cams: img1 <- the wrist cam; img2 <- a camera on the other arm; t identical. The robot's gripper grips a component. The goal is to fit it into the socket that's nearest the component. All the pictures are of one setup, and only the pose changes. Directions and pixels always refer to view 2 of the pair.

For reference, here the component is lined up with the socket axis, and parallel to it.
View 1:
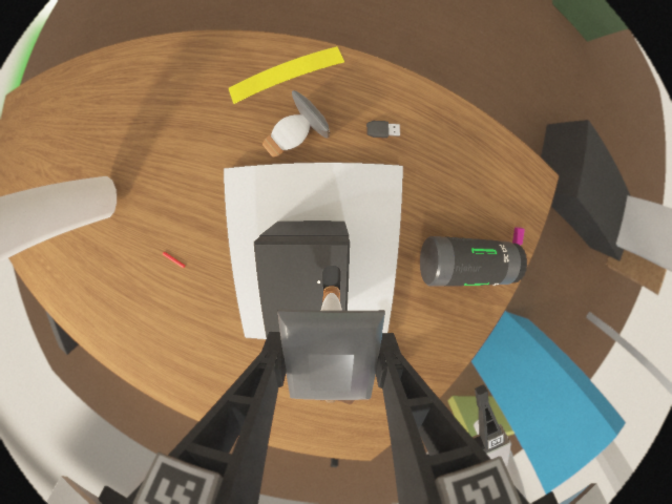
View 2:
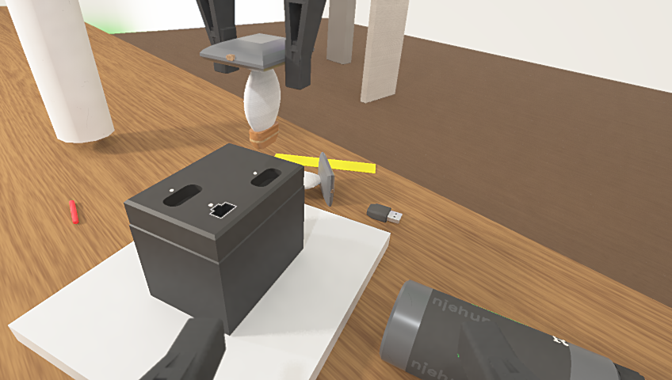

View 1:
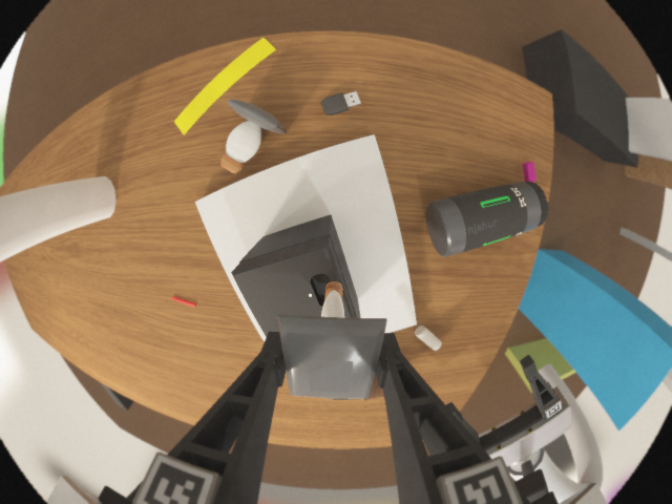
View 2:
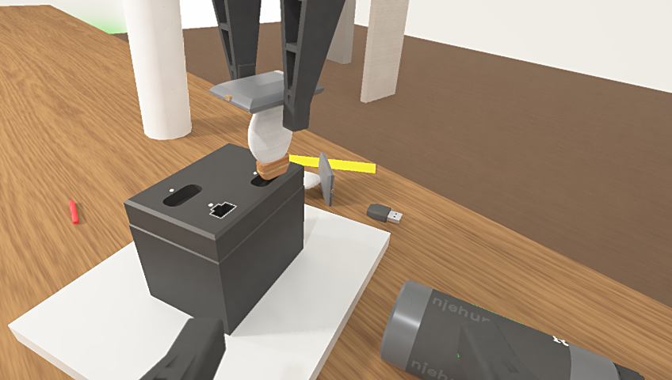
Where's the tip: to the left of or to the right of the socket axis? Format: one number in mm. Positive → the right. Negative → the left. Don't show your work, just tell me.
+5
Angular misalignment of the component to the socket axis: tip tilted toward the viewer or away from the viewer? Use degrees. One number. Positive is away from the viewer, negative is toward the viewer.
0
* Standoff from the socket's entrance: 5 mm

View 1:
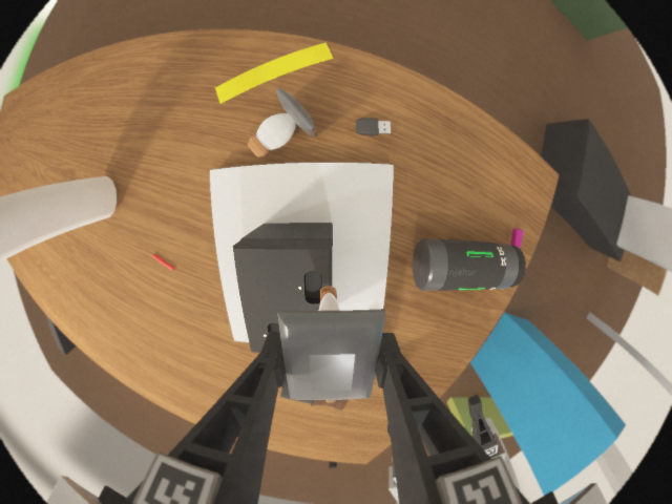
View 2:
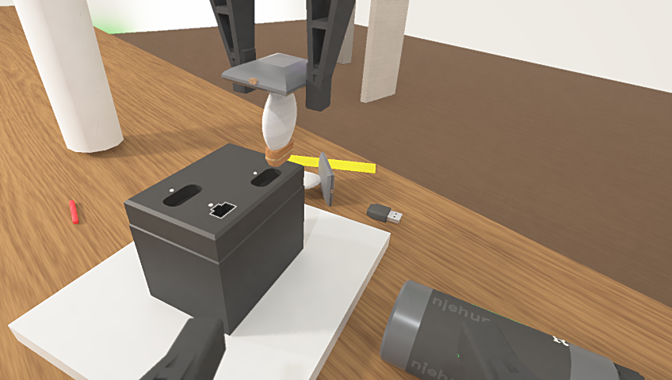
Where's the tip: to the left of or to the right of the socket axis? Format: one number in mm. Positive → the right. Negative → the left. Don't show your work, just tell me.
+8
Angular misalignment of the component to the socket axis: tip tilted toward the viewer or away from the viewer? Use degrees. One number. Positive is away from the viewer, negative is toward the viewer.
+1
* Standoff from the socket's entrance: 15 mm

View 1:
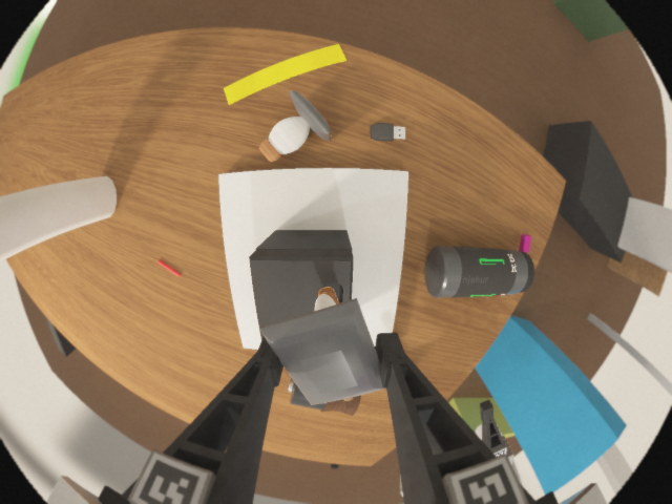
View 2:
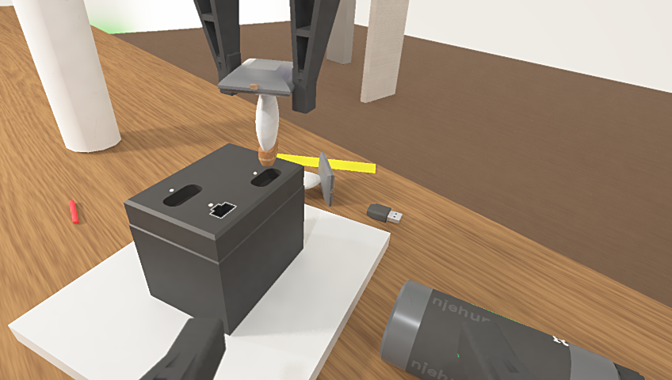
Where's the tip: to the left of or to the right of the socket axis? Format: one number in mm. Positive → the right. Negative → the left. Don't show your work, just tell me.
+2
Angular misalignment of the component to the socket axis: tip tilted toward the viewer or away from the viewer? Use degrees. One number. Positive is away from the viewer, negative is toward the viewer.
0
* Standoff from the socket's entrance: 9 mm
